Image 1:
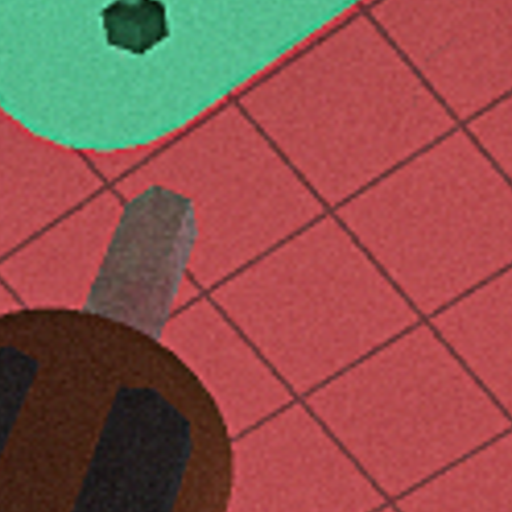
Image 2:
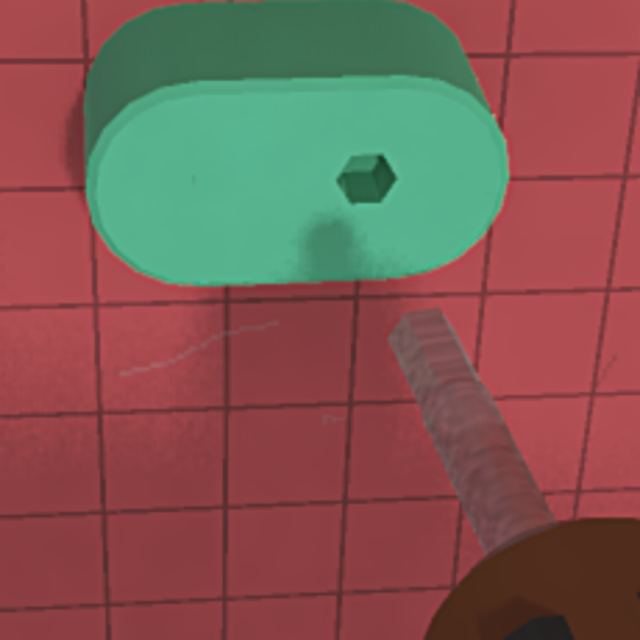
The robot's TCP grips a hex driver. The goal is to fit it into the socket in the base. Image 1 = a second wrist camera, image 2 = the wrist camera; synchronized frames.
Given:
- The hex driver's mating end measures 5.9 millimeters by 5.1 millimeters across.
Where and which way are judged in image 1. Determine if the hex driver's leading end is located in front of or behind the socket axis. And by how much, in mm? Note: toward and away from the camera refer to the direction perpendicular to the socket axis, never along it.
Behind, 2.1 mm
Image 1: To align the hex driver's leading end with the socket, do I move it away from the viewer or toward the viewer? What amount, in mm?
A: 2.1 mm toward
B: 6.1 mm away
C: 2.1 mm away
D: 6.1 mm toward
A
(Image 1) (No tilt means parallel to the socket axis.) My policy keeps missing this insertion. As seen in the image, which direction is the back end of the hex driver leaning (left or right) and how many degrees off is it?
Left, 11 degrees
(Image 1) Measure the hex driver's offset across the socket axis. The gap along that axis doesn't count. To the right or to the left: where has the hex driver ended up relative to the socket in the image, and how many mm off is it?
To the right, 2.0 mm
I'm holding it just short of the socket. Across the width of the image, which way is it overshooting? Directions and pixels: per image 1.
To the right.
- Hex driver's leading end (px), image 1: [162, 216]
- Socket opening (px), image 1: [135, 23]
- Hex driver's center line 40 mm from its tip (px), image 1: [51, 499]
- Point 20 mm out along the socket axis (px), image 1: [135, 119]
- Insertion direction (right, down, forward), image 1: [0.16, -0.39, 0.91]
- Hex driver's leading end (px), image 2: [419, 330]
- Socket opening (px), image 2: [366, 179]
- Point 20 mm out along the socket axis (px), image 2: [396, 280]
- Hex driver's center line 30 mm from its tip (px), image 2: [544, 586]
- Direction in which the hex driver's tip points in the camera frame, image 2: [-0.27, -0.63, 0.73]
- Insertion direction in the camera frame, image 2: [-0.12, -0.55, 0.82]
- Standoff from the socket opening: 33.1 mm
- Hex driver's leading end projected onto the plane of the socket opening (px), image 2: [365, 153]
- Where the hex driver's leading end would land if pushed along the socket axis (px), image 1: [158, 44]
